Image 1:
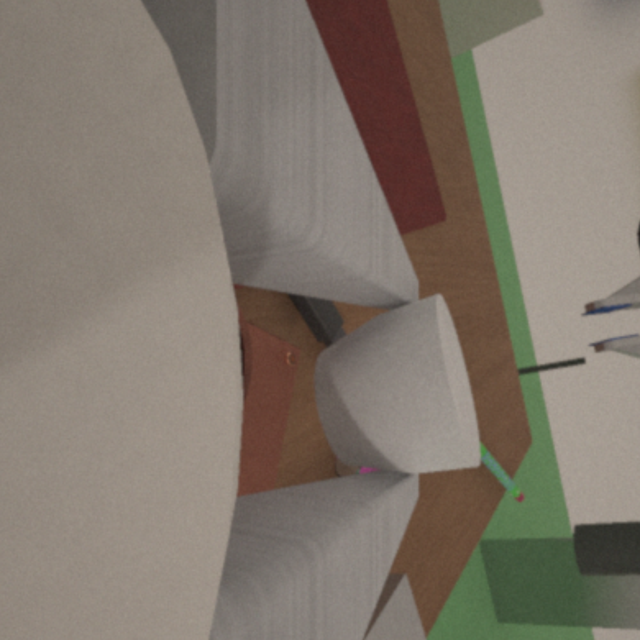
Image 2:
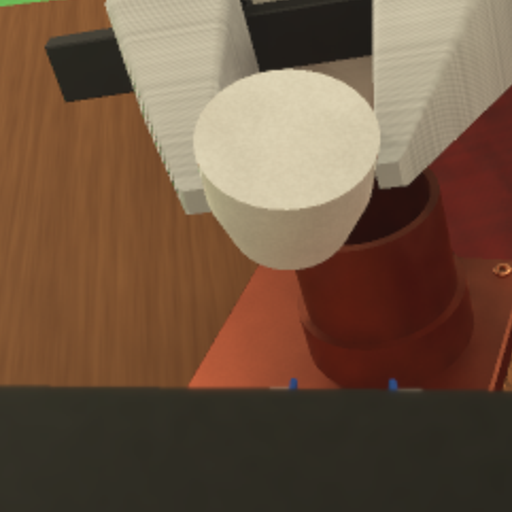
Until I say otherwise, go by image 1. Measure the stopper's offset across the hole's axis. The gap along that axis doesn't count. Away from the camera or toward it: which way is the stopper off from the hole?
away
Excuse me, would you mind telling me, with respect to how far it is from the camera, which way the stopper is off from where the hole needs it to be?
Too far from the camera
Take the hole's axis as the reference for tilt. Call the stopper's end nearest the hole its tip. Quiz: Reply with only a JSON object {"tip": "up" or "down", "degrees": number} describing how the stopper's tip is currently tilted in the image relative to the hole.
{"tip": "down", "degrees": 12.7}
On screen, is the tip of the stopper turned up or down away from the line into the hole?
down
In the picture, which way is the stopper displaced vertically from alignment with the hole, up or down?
Down
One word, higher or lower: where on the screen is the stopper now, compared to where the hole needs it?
lower
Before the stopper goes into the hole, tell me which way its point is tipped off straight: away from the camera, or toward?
Toward
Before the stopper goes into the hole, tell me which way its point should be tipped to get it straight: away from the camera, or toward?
Away
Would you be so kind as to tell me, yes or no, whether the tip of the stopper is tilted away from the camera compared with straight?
No
